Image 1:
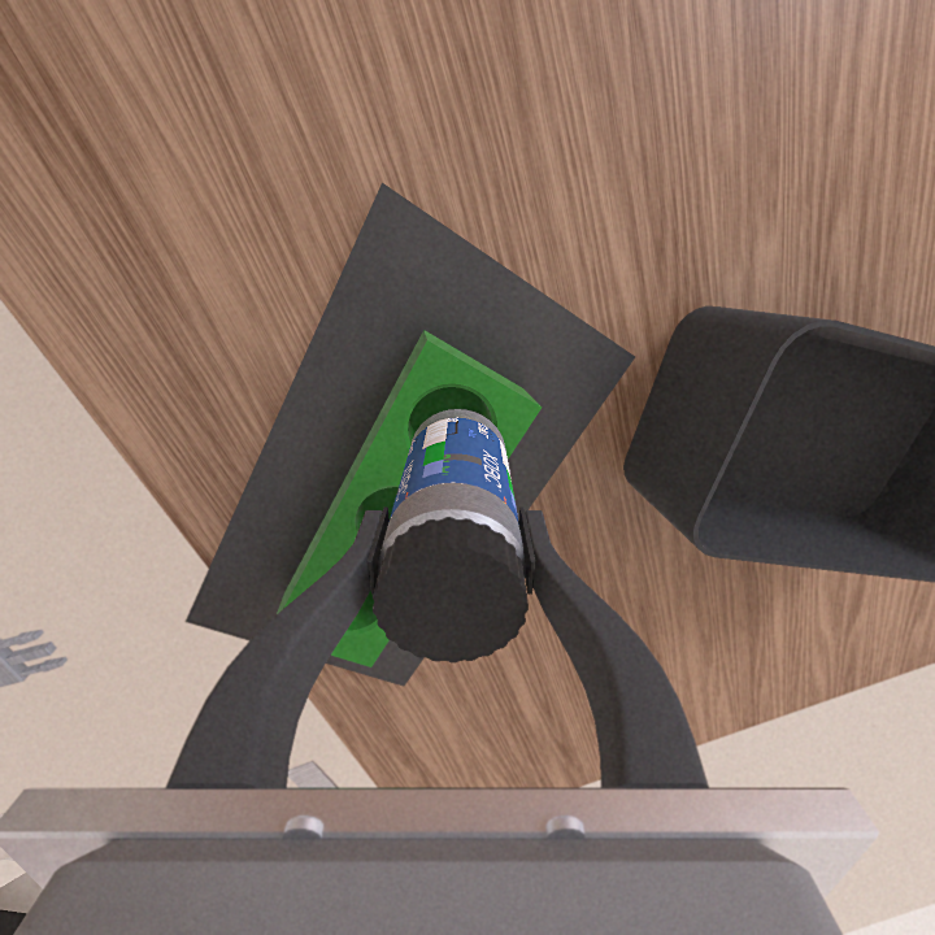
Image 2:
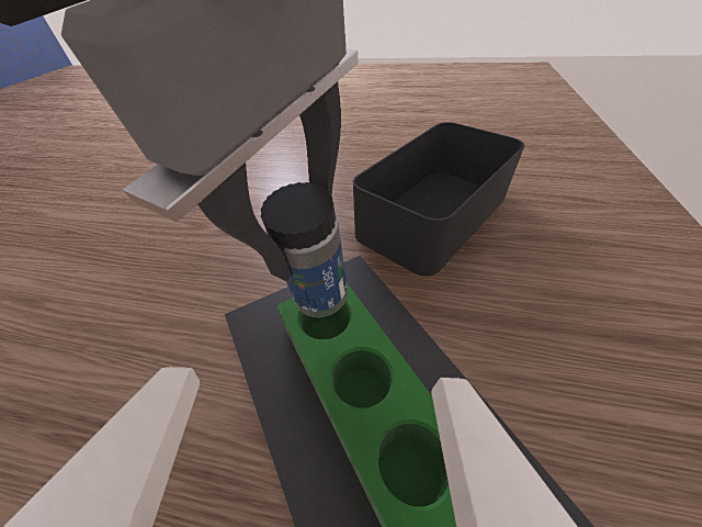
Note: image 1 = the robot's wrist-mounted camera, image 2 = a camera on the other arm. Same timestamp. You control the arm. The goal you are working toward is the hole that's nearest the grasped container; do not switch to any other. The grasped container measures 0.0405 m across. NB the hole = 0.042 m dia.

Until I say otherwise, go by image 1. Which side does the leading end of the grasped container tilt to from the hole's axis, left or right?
right
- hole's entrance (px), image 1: (451, 430)
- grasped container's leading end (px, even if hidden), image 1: (458, 452)
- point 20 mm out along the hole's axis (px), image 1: (455, 445)
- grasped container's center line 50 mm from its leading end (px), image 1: (455, 516)
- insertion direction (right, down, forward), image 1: [-0.13, -0.41, 0.90]
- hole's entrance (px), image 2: (324, 315)
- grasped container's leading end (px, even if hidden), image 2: (321, 294)
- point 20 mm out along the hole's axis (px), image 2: (322, 301)
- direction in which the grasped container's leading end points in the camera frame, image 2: [0.07, 0.58, 0.81]
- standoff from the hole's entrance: 28 mm
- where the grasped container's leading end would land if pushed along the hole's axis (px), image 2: (324, 315)
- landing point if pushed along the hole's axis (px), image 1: (451, 430)
